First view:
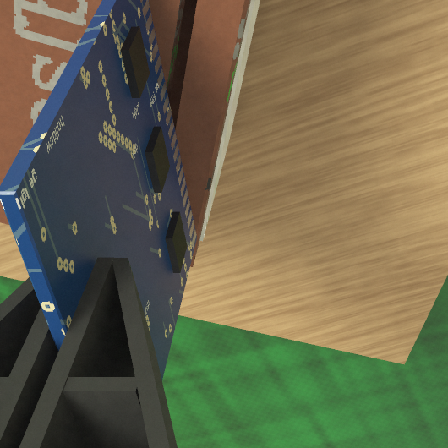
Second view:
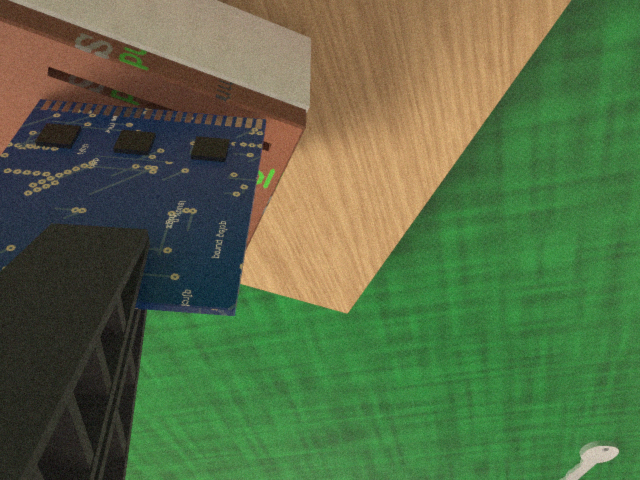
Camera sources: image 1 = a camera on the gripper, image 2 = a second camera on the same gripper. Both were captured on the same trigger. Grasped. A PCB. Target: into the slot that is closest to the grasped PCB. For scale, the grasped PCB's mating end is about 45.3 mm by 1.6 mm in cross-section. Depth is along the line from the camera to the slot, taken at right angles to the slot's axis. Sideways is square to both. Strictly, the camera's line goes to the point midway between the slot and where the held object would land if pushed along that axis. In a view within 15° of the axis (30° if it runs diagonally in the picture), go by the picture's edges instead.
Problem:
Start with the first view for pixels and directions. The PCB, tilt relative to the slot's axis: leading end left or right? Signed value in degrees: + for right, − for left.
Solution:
-1
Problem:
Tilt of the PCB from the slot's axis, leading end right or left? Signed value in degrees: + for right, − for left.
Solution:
-1
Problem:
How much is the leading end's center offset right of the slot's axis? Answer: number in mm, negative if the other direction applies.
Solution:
-0.7
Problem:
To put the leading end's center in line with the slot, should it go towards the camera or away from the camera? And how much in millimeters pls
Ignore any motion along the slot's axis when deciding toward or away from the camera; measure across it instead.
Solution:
1.7 mm away
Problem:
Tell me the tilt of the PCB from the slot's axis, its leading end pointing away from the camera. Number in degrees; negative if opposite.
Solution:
2
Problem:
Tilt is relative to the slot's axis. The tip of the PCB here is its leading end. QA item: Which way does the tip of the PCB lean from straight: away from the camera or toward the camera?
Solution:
The tip leans 2° away from the camera.
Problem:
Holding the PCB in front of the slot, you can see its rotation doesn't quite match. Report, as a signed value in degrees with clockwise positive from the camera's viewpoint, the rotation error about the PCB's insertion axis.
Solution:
-18 degrees
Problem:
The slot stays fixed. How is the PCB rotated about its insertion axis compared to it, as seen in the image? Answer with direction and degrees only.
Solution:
counterclockwise 18 degrees
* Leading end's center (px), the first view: x=166, y=113
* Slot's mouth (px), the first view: x=169, y=121
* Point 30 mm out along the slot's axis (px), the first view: x=120, y=255
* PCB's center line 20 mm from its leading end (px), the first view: x=138, y=194
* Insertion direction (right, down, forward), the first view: [0.00, -0.69, 0.72]
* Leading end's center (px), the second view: x=154, y=112
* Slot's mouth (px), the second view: x=164, y=111
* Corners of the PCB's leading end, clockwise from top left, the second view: x=42, y=98, x=264, y=118, x=264, y=125, x=44, y=105
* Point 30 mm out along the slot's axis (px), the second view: x=132, y=207
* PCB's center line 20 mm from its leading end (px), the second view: x=130, y=170
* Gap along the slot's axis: 0.7 mm
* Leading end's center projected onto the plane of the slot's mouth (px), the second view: x=155, y=110
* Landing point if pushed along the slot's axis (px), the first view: x=167, y=110
